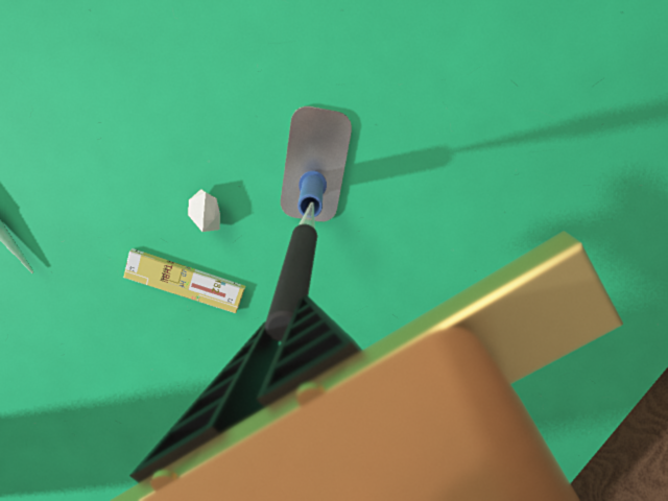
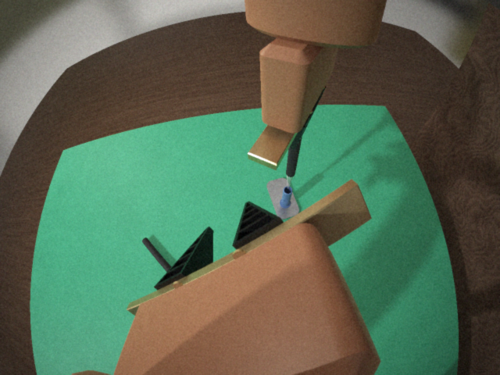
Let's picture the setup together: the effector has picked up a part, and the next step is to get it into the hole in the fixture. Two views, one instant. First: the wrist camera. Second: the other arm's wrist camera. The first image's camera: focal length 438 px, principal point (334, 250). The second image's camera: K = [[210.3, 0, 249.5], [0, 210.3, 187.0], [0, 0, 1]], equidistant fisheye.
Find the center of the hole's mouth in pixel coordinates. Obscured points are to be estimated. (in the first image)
(310, 206)
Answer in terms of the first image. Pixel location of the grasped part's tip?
(312, 203)
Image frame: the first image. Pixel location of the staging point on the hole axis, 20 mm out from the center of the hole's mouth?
(308, 219)
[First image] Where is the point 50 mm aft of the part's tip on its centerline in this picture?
(302, 244)
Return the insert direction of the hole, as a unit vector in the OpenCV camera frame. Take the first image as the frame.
[-0.01, -0.40, 0.92]
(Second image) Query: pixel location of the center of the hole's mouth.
(287, 190)
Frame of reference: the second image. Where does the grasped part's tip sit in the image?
(288, 188)
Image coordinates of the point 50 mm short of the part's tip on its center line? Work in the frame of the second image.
(291, 169)
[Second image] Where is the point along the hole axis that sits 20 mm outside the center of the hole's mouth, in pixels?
(289, 182)
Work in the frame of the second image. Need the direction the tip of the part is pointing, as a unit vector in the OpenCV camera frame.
[0.09, 0.42, 0.90]
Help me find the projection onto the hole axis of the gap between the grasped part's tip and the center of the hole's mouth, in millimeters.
1.8 mm
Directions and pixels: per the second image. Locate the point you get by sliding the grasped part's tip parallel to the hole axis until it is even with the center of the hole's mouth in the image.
(287, 188)
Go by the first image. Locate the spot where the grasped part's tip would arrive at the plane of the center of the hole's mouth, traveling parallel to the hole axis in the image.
(312, 202)
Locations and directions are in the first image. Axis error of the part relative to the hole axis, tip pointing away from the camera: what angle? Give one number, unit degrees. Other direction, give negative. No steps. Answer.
-2
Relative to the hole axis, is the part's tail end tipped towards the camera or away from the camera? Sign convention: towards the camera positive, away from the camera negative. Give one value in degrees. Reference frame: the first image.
-2
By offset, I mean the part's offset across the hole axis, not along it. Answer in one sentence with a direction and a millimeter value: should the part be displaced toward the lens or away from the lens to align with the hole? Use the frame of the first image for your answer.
It should be displaced 2.0 mm away from the lens.
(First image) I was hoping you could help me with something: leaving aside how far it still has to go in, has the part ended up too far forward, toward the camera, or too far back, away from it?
forward
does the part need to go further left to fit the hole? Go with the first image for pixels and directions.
yes
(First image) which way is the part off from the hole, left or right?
right
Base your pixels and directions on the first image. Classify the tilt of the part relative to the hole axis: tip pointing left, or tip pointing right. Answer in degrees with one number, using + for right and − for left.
2
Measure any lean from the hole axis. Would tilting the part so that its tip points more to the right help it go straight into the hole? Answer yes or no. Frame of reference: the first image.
no
